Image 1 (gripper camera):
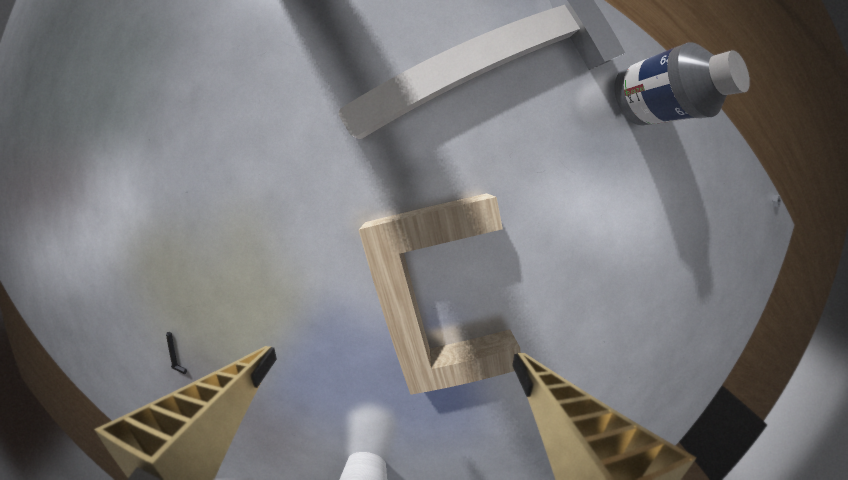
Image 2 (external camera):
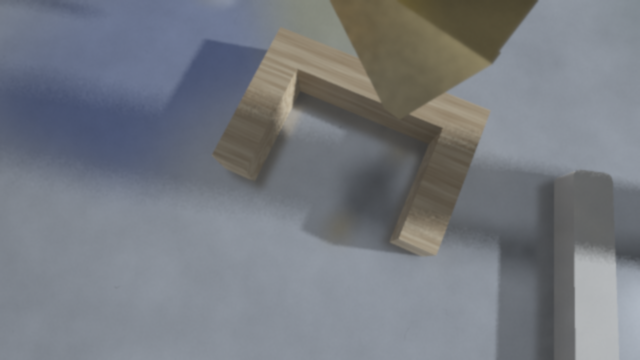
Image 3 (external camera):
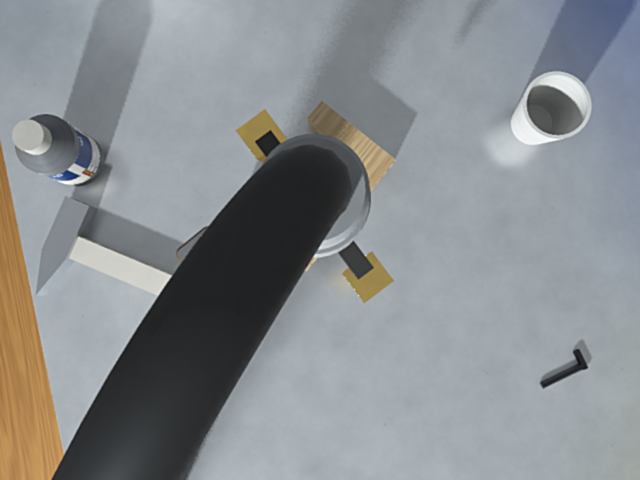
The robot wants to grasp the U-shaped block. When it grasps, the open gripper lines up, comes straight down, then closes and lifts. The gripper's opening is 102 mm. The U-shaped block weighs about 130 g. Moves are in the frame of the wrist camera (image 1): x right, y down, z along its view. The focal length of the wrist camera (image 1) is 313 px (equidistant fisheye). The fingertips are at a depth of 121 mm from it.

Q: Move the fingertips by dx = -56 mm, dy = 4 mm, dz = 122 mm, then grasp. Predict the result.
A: A finger hits the U-shaped block on the way in.

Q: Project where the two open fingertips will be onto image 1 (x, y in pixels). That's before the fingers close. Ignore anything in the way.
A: [281, 302] and [400, 308]
